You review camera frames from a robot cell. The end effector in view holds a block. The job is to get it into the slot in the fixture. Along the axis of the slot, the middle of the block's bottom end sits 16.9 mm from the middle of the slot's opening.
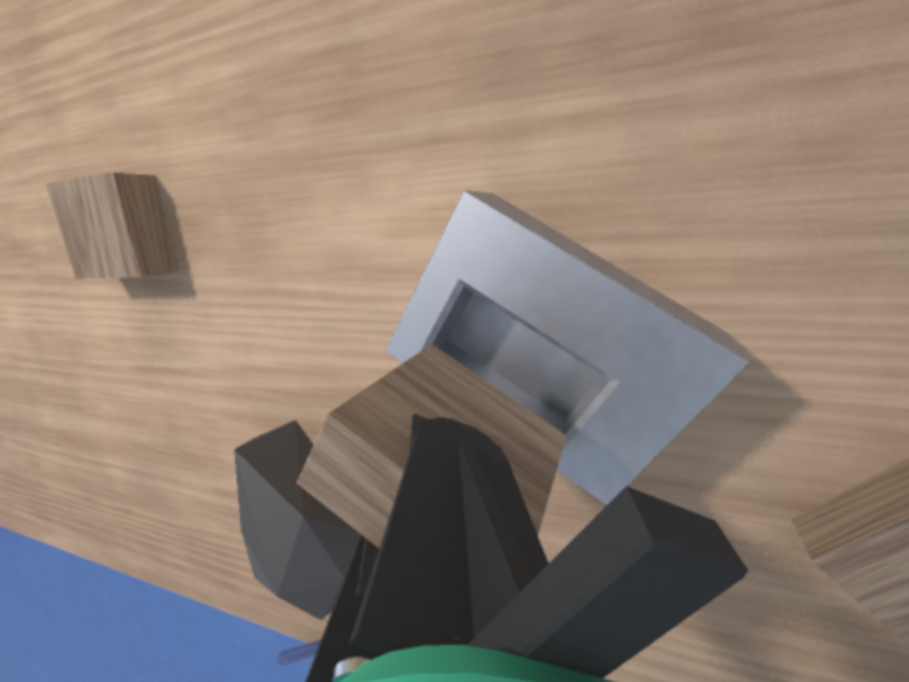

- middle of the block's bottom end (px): (479, 414)
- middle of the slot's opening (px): (509, 368)
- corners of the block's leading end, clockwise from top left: (431, 343), (566, 435), (526, 483), (403, 395)
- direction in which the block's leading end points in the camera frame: [0.39, -0.31, 0.87]
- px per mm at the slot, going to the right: 3.1
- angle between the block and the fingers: 25.3°
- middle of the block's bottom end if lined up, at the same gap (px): (495, 387)
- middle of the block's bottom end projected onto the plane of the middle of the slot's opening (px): (495, 393)
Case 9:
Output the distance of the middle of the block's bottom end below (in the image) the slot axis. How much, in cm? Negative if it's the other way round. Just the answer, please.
0.92
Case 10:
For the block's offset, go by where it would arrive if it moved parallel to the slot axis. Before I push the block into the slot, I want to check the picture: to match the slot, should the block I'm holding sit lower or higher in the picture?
higher
